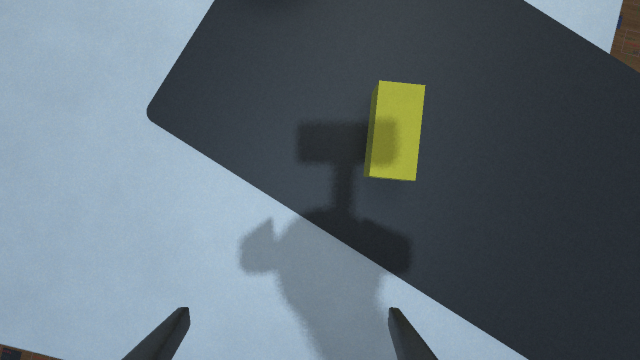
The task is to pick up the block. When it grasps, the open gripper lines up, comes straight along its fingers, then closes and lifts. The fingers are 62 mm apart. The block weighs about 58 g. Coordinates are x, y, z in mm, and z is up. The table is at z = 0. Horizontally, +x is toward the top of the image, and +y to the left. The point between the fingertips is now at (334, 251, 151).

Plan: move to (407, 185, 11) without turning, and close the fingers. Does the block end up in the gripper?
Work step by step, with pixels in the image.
Open fingertips: (354, 137) and (438, 137)
Their height above the table: 11 mm
Way in: clear.
The fingers overlap it by 24 mm from their tips.
Width at the pads: 31 mm
Once gripped, the pads press on it head-on.
Weight: about 58 g
Center of mass: (392, 133)
The pads can hold that.
Answer: Yes.

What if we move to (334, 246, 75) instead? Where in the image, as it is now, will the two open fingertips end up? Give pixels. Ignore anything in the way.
(254, 258) and (368, 258)

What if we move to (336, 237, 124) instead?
(252, 281) and (409, 282)
